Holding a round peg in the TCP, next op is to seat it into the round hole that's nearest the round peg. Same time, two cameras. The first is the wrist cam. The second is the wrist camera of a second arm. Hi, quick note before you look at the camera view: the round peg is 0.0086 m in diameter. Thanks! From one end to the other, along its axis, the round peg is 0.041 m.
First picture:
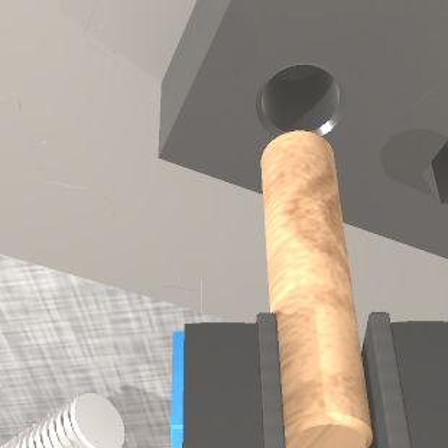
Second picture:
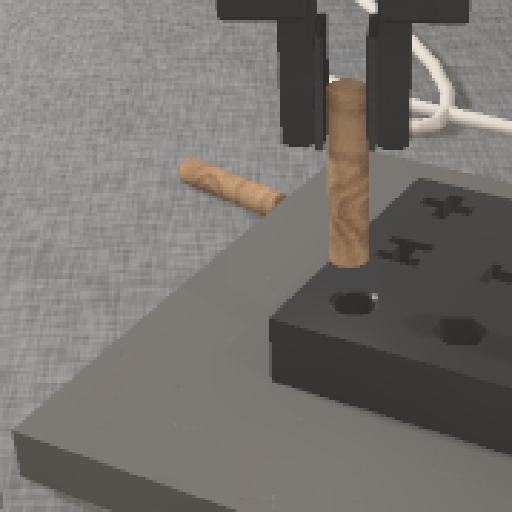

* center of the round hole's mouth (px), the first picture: (300, 103)
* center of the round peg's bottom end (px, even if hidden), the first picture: (297, 158)
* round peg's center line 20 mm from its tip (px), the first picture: (309, 279)
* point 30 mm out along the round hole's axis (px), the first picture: (319, 274)
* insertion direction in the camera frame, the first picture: [-0.02, -0.82, 0.58]
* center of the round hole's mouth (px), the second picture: (354, 301)
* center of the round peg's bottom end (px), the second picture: (348, 260)
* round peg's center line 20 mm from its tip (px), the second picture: (348, 178)
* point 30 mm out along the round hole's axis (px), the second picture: (353, 181)
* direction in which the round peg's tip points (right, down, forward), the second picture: [0.05, 0.75, 0.66]
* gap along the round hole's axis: 10.7 mm
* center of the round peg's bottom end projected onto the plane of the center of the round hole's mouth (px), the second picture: (348, 301)
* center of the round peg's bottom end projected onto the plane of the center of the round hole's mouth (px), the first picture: (291, 103)
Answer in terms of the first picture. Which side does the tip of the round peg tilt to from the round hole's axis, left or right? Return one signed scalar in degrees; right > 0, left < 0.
0
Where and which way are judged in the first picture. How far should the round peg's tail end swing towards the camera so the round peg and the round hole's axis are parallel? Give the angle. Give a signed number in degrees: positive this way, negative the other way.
0
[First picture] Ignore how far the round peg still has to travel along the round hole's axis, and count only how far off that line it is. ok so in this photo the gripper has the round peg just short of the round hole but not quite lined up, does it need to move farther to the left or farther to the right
farther to the right
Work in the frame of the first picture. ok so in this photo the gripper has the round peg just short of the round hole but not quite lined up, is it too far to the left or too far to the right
too far to the left
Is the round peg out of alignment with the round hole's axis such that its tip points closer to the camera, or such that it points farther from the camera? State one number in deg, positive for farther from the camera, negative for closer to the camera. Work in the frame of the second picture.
0
